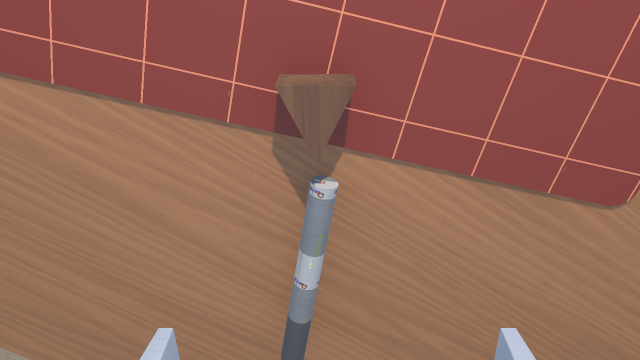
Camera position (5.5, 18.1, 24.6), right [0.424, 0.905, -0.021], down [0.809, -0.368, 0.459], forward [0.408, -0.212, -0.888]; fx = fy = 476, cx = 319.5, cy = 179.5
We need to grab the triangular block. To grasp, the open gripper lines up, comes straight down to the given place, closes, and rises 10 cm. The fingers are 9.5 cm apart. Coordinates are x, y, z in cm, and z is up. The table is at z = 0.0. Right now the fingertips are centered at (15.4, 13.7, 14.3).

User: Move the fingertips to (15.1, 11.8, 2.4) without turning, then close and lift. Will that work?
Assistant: No

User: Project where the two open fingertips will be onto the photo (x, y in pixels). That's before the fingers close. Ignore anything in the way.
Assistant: (208, 179) and (389, 177)

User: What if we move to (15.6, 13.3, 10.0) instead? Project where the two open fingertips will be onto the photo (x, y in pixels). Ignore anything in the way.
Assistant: (202, 265) and (452, 264)
